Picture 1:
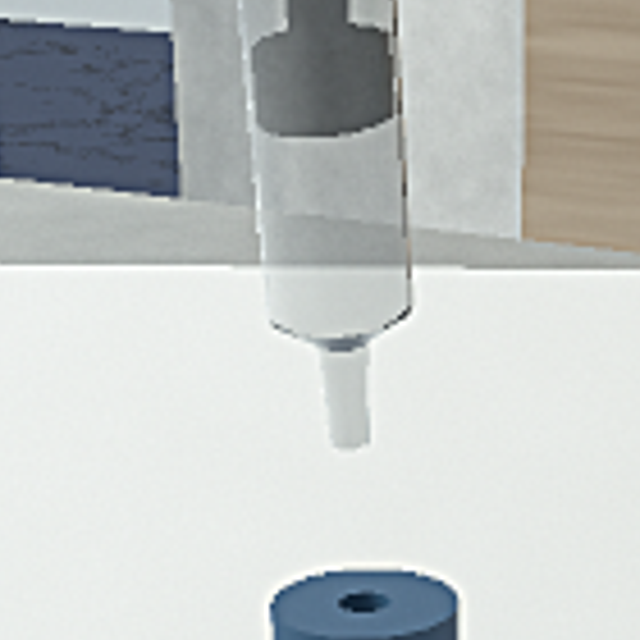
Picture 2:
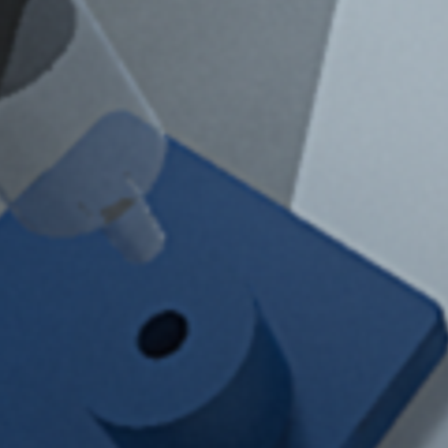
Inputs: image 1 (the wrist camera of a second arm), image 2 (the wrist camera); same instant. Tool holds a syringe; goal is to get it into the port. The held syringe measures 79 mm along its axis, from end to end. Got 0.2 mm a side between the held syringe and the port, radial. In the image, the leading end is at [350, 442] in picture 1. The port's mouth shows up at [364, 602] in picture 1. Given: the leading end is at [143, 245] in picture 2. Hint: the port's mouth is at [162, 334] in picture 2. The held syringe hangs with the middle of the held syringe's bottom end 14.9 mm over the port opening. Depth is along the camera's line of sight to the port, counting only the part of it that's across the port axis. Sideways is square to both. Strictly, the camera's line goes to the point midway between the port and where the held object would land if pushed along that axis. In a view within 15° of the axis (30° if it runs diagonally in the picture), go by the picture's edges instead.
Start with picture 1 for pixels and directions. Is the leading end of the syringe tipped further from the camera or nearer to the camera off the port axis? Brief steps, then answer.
If it were straight, the syringe would be seen about 72° from end-on
It's seen about 67° from end-on
Its rear end leans 72 - 67 = 5° nearer to the camera, so its leading end points further from the camera
So: Further
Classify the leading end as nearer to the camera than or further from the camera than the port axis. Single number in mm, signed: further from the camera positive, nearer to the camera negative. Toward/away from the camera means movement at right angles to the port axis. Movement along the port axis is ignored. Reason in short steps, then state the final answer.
Picture 1: leading end at [350, 442], port at [364, 602]
Picture 2: leading end at [143, 245], port at [162, 334]
Let g be the gap along the axis, d the offset away from picture 1's camera, and s the offset to the right in picture 1
s ≈ -1.0 mm
In picture 1 it looks 14.8 mm out along the axis: 0.93 g + 0.36 d = 14.8
In picture 2 it looks 2.7 mm across the axis (right is positive): 0.85 d - 0.53 s = 2.7
Solving: g = 14.9 mm, d = 2.6 mm
So: 2.6
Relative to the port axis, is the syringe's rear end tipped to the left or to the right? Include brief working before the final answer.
Leading end at [350, 442]
30 mm back along its center line: [325, 113]
If it were straight, that would be at [342, 104]
The difference has a component of 16.5 px to the left
At about 11.43 px/mm, that's 16.5 / 11.43 = 1.4 mm
Its rear end leans asin(1.4 / 30) = 3° that way, so its leading end points to the right
So: Left
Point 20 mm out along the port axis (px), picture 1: [360, 395]
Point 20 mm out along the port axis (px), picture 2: [96, 231]
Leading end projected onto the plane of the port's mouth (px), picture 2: [189, 320]
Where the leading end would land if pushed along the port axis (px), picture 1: [353, 593]
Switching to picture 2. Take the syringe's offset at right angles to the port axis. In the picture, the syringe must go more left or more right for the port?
More left
